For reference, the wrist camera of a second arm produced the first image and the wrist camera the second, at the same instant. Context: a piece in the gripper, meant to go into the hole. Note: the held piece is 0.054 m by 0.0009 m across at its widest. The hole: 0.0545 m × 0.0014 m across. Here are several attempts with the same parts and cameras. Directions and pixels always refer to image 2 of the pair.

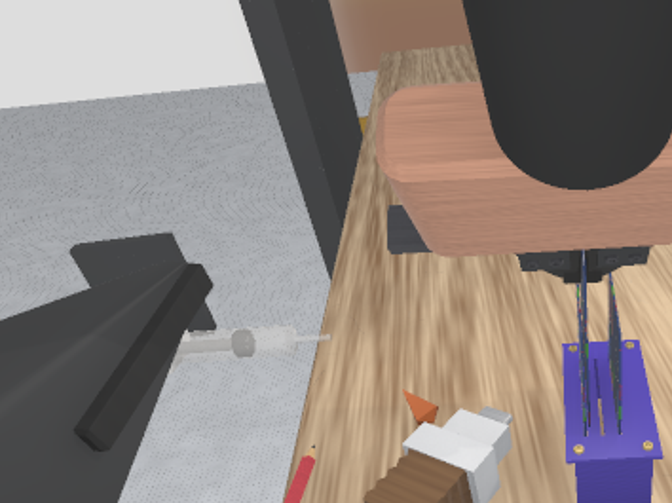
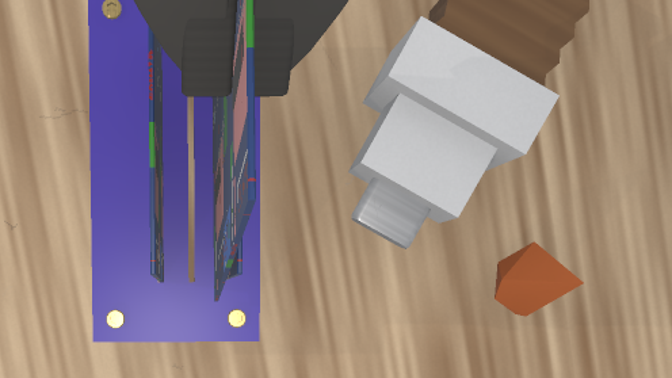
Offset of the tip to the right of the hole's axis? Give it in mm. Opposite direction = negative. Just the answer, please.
+5
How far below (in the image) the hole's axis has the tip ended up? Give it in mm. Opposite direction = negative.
+5
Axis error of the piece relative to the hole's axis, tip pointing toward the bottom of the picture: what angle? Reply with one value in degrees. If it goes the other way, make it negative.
+8.0
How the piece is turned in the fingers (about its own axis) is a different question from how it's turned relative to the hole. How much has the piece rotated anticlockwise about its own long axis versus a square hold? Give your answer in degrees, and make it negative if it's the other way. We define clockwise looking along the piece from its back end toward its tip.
0.0
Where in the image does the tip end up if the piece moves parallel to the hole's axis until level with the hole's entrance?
x=214, y=186
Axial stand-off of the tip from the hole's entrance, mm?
4 mm

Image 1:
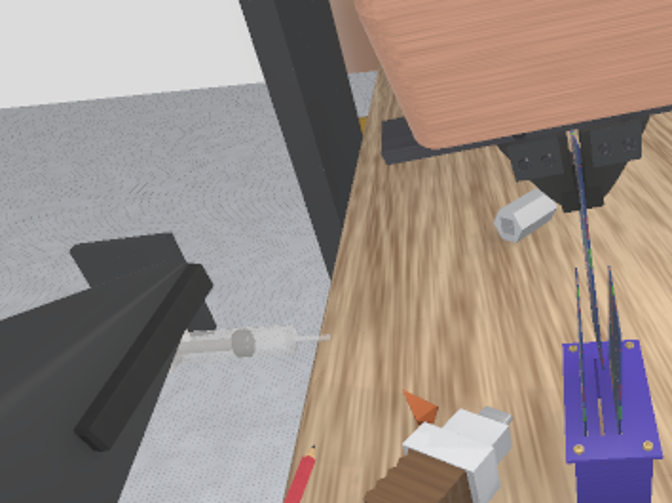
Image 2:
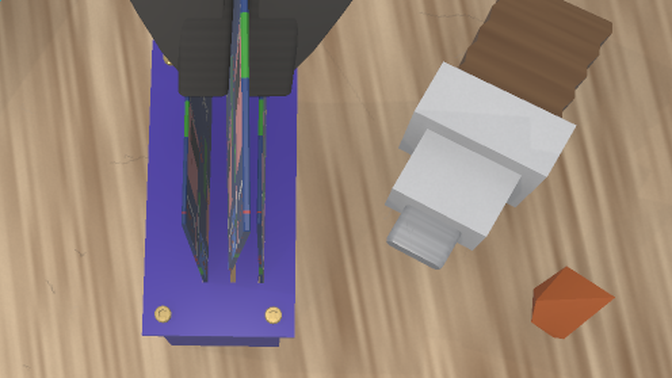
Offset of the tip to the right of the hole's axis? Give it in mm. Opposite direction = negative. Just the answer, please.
-1
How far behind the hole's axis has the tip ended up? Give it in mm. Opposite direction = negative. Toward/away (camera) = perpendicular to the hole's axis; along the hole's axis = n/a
-3
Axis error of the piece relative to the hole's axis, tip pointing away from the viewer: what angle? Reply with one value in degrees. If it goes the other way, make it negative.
+10.8
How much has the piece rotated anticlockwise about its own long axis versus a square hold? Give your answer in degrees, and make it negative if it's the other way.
+0.6
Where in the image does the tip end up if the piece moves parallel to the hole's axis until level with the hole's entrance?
x=233, y=192
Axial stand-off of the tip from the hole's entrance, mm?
28 mm

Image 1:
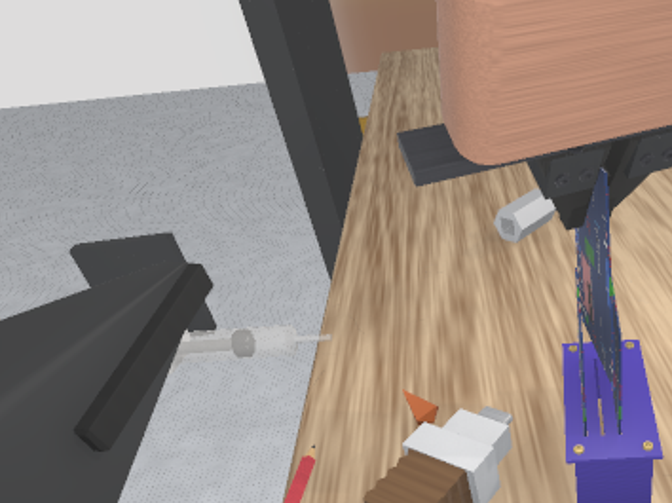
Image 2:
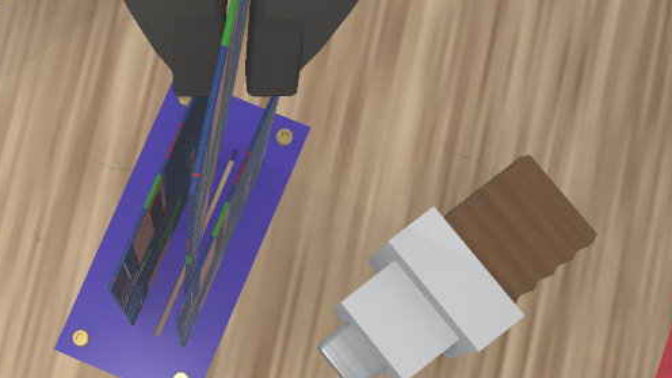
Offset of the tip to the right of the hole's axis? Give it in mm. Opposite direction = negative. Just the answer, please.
+3
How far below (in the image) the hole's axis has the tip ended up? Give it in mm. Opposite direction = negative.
-6
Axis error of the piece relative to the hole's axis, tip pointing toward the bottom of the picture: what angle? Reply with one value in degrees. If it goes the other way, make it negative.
-1.3
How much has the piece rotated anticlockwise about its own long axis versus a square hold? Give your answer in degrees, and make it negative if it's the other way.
-12.5
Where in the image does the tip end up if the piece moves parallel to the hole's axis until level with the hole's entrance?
x=208, y=218
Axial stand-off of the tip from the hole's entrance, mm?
29 mm
